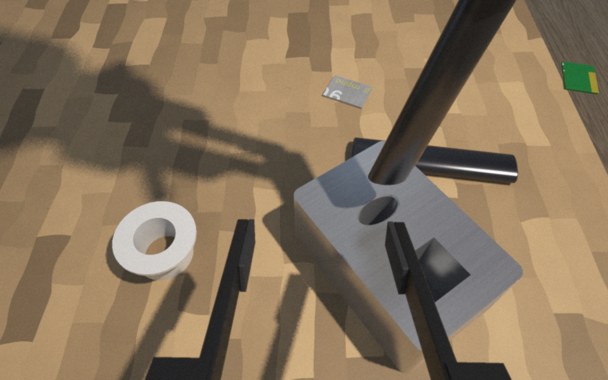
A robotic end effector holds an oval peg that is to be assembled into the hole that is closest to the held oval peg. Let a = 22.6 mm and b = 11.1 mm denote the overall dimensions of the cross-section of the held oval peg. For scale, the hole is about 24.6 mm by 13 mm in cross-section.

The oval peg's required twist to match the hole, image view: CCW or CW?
CCW
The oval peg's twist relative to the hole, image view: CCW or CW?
CW
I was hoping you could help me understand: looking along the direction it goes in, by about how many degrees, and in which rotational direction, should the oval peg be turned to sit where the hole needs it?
12° counterclockwise
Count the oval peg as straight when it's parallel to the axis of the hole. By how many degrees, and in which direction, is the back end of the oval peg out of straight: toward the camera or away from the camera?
14°, away from the camera
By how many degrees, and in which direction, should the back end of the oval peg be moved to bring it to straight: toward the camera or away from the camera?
14°, toward the camera
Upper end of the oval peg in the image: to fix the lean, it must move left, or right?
left
